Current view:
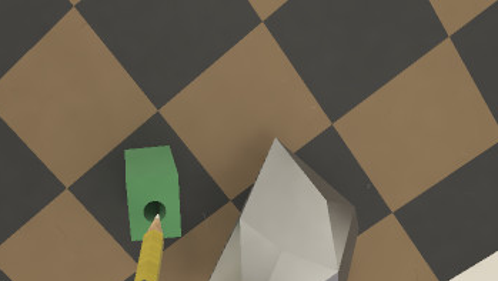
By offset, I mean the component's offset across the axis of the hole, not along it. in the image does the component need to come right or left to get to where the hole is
left
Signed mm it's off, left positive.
-1 mm
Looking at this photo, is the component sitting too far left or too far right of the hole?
It's sitting too far right.
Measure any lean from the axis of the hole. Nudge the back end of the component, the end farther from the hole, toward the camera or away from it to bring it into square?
Toward the camera
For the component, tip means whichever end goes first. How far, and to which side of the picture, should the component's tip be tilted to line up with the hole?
9° to the left
